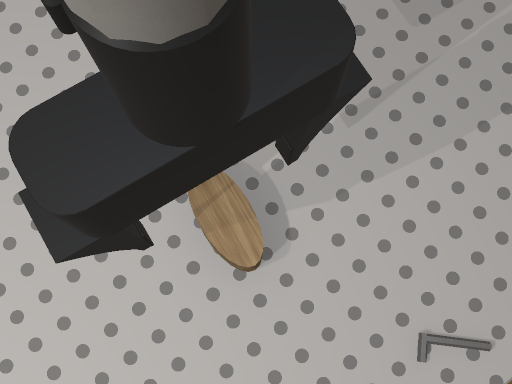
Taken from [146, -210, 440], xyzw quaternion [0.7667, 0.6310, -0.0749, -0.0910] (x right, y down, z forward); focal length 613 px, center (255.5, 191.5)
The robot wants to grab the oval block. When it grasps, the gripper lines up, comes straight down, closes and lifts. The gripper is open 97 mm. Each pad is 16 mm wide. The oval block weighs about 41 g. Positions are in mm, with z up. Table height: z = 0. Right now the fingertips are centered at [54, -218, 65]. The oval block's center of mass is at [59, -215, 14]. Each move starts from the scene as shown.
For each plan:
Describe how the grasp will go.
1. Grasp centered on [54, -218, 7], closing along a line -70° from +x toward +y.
It's held firmly, and lifts cleanly.
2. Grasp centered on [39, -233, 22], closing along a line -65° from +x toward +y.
It's held firmly, and lifts cleanly.
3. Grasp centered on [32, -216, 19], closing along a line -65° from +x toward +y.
It's held firmly, and lifts cleanly.
